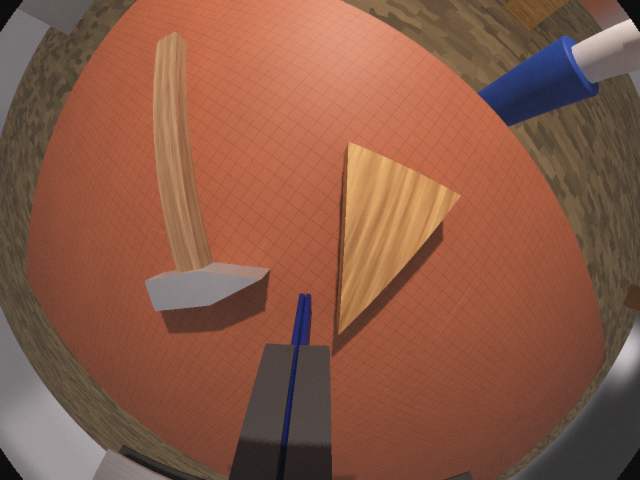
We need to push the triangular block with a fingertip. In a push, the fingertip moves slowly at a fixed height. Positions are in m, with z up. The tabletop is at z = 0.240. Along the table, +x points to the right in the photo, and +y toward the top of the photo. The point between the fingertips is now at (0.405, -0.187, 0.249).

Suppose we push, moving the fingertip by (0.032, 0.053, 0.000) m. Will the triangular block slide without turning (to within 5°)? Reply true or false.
true
